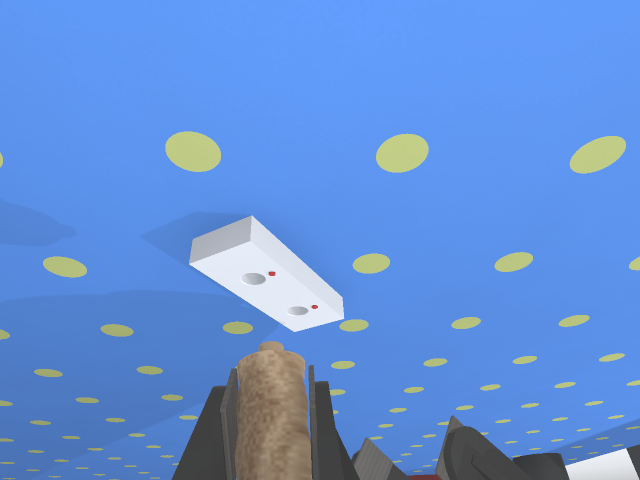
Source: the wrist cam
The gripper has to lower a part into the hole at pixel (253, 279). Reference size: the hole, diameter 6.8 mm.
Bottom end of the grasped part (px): (270, 346)
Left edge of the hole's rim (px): (240, 279)
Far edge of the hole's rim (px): (253, 285)
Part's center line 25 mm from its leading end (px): (274, 459)
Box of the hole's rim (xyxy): [240, 273, 265, 285]
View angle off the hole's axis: 60°
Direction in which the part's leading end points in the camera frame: [-0.10, -0.75, 0.65]
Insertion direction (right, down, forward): [-0.05, -0.81, 0.58]
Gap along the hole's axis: 22.6 mm
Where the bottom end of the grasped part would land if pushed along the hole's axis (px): (272, 266)
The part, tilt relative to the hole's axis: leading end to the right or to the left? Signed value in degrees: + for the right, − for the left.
-3
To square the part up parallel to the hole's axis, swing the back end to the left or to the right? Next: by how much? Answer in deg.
Left, 3°
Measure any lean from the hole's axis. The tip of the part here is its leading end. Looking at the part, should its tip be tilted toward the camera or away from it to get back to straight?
toward
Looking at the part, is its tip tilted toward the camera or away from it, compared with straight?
away
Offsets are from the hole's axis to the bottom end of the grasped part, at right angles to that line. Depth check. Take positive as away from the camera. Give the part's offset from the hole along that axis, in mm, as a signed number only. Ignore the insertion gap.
-7.0
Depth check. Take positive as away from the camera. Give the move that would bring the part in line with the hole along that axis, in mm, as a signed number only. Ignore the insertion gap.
+7.0
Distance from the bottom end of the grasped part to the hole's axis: 8.8 mm
